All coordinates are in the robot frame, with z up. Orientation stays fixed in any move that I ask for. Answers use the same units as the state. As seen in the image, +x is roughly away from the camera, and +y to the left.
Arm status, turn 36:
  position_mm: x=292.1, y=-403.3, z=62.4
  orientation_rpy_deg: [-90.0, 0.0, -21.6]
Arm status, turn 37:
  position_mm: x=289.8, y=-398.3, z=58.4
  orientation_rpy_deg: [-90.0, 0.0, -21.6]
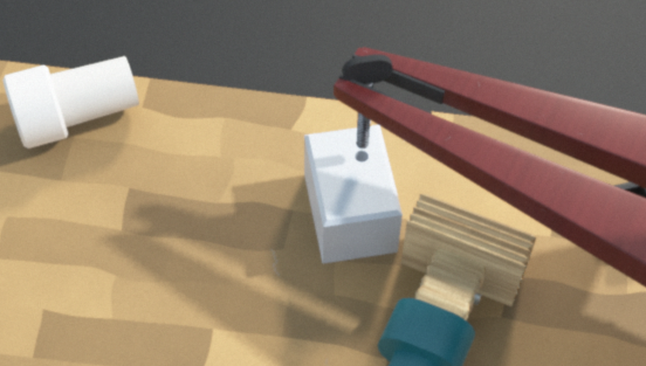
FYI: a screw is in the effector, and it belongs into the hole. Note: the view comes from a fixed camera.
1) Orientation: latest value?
[-90.0, 0.0, -21.6]

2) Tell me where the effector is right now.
x=289.8, y=-398.3, z=58.4

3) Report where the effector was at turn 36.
x=292.1, y=-403.3, z=62.4
